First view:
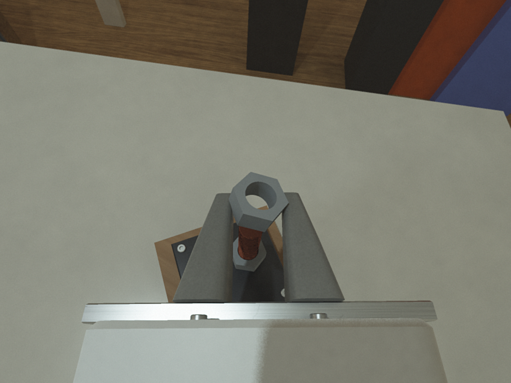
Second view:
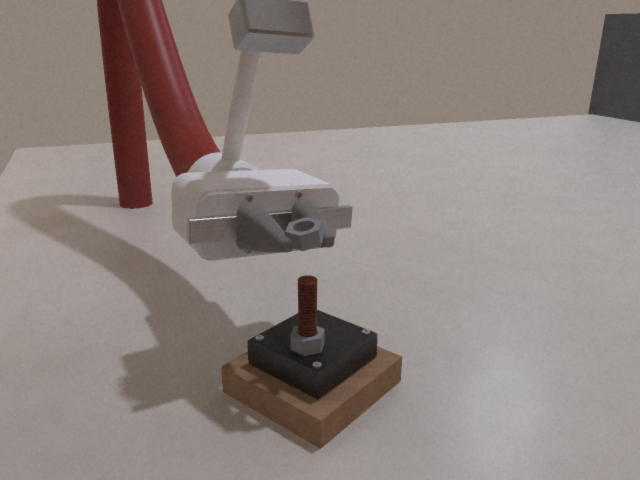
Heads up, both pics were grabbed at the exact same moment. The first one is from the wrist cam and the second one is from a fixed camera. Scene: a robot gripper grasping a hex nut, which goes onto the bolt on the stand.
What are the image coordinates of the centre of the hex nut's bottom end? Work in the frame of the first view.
[254, 208]
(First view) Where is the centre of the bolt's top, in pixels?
[251, 227]
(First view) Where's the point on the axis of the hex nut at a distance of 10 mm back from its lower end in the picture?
[261, 195]
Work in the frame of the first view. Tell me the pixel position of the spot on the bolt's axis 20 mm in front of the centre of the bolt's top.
[253, 208]
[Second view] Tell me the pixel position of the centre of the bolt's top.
[307, 279]
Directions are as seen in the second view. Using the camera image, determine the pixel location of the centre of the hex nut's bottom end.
[306, 241]
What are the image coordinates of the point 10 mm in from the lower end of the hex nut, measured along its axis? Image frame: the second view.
[303, 226]
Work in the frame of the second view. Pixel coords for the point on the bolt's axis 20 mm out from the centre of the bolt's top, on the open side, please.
[307, 247]
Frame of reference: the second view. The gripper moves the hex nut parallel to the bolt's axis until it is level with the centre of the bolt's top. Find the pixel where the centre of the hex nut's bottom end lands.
[306, 278]
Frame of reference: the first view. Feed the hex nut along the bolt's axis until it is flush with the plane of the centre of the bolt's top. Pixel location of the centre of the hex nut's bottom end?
[251, 229]
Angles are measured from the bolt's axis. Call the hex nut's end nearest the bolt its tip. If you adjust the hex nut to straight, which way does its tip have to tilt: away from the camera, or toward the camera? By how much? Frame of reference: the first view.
Away from the camera, 5 degrees
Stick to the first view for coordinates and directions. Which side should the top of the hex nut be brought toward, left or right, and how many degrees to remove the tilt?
Left, 11°
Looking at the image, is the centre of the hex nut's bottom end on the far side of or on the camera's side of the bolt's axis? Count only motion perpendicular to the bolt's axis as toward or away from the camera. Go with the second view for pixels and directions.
far side
